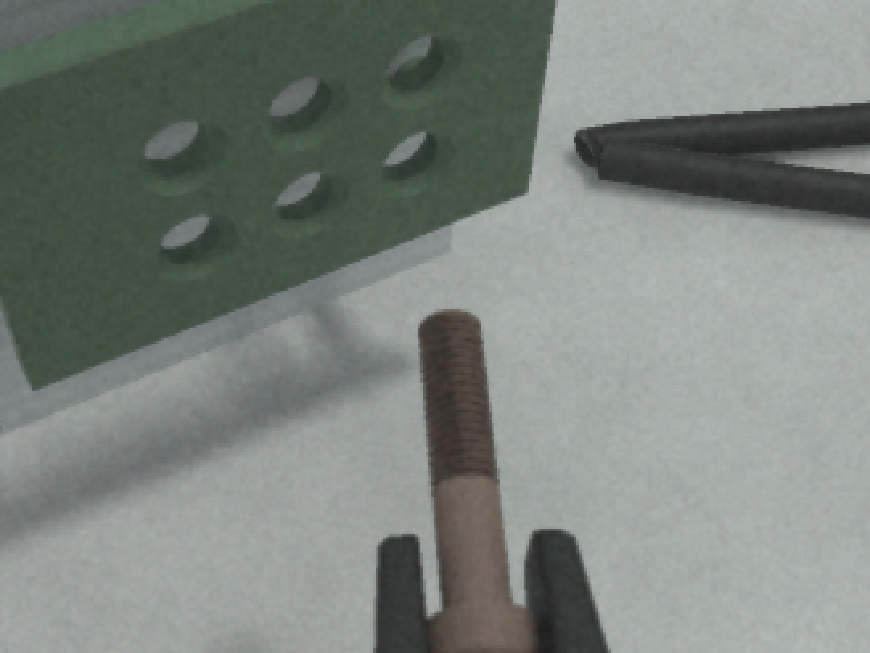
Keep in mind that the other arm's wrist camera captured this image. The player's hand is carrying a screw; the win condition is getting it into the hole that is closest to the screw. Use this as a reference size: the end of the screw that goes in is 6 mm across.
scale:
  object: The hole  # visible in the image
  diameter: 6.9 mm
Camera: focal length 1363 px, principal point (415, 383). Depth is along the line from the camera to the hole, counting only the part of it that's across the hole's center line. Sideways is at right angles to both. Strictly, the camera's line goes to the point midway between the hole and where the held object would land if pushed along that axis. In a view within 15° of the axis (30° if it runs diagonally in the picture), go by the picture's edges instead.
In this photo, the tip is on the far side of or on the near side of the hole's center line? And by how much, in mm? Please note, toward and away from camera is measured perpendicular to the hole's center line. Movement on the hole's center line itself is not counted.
far side, 2 mm

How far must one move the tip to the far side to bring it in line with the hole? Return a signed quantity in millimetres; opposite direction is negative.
-2

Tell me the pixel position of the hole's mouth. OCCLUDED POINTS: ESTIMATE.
(306, 114)

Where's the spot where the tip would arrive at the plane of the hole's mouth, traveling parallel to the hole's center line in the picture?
(307, 129)

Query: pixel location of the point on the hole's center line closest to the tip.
(450, 312)

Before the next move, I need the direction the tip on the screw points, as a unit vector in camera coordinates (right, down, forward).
[-0.07, -0.84, 0.55]

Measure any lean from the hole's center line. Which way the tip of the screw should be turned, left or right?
It should be turned to the left.

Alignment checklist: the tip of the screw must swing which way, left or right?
left

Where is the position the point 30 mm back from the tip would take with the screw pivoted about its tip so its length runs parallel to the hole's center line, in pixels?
(635, 585)

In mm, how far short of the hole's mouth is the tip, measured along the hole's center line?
29 mm

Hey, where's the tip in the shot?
(449, 326)
